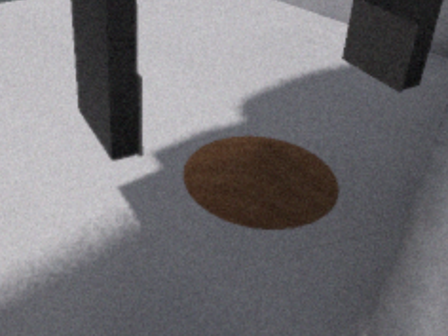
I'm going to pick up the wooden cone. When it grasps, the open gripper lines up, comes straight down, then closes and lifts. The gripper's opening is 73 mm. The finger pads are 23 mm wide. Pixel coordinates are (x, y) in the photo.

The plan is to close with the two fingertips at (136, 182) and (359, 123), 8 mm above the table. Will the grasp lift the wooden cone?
No.
